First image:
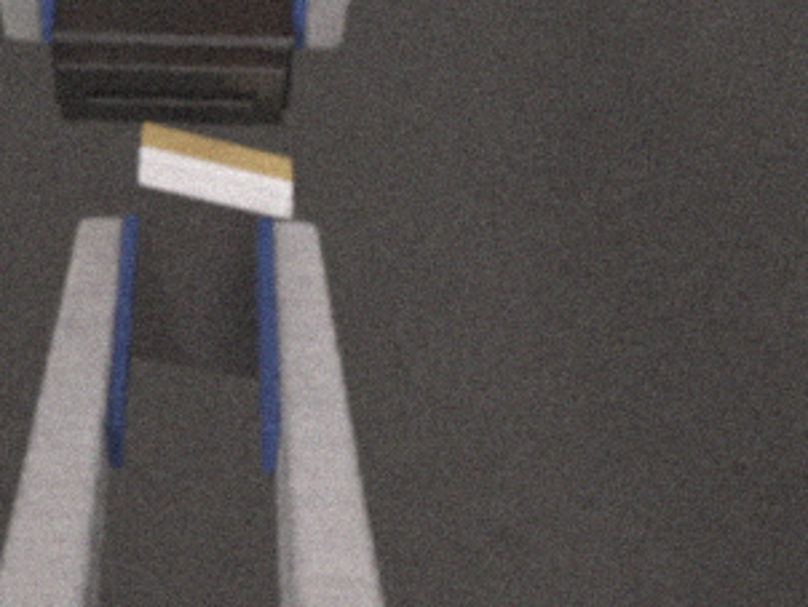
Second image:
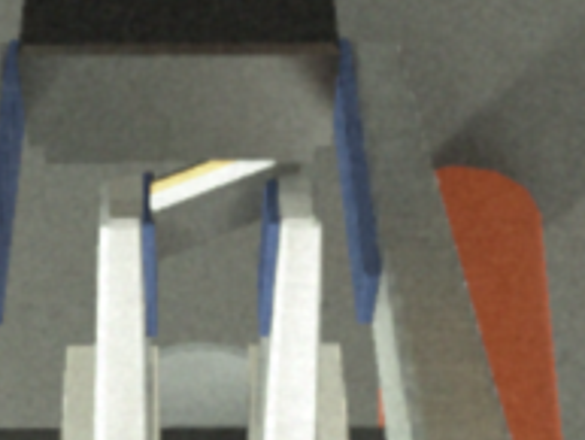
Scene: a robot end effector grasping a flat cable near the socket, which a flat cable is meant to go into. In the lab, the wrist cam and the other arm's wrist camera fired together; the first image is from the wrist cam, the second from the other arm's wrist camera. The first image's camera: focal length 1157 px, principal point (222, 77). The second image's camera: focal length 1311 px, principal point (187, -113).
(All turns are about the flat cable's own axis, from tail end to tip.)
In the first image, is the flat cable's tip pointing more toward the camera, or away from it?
away

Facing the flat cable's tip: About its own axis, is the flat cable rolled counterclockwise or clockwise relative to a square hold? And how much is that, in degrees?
22 degrees counterclockwise

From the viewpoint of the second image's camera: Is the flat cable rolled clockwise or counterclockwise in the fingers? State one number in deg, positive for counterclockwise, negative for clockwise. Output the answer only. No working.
22

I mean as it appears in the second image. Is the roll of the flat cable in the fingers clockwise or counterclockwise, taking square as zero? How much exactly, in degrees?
22 degrees counterclockwise
